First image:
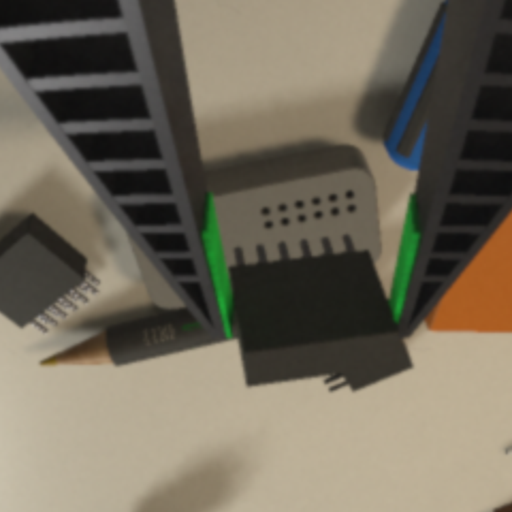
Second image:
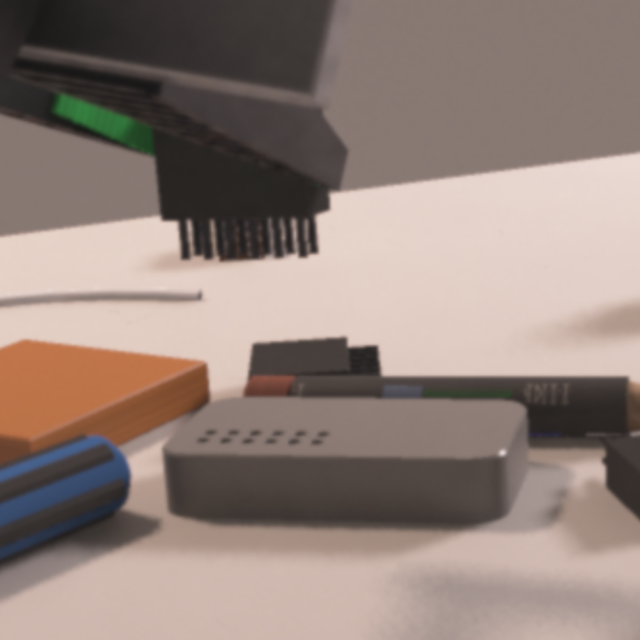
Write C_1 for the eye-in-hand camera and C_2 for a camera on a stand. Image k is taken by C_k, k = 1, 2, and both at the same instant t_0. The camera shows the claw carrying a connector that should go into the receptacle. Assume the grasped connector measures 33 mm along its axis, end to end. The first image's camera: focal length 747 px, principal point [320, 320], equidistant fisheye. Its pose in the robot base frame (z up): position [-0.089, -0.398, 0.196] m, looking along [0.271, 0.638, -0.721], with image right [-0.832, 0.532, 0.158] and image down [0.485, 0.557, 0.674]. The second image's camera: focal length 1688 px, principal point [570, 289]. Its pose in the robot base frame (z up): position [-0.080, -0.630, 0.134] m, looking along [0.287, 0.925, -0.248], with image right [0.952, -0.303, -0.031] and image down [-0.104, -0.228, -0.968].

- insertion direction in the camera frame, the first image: [-0.16, -0.67, 0.72]
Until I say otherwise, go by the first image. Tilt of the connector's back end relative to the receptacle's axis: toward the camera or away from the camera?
away
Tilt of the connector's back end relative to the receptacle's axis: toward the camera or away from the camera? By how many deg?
away, 5°
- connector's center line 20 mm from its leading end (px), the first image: [309, 312]
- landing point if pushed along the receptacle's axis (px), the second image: [267, 472]
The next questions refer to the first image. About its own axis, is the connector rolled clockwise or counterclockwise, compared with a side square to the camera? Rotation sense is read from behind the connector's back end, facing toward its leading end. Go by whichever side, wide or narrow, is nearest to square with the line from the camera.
clockwise
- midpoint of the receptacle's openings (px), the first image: [309, 209]
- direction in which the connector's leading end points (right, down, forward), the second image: [0.06, 0.98, 0.17]
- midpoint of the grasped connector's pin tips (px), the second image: [249, 256]
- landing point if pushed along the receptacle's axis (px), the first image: [271, 154]
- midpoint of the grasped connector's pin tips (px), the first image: [292, 251]
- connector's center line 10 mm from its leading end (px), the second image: [245, 206]
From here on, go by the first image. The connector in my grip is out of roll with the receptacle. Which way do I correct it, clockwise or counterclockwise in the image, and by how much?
Counterclockwise, by 8°.
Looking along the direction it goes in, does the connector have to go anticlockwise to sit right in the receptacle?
Yes
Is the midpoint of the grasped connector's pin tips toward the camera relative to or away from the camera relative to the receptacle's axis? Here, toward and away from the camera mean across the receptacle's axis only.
toward
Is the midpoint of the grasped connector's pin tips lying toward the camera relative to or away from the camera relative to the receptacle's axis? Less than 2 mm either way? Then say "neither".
toward
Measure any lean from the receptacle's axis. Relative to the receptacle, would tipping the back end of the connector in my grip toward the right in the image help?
No
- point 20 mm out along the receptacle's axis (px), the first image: [319, 250]
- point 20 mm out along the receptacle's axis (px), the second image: [255, 348]
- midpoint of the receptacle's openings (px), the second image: [262, 436]
